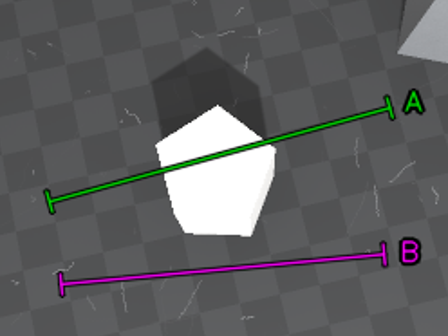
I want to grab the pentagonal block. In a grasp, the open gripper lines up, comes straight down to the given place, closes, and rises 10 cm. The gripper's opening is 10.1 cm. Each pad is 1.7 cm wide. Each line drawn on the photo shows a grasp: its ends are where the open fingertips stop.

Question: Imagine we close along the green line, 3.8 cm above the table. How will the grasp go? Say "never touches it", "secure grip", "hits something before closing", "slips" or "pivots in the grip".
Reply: never touches it
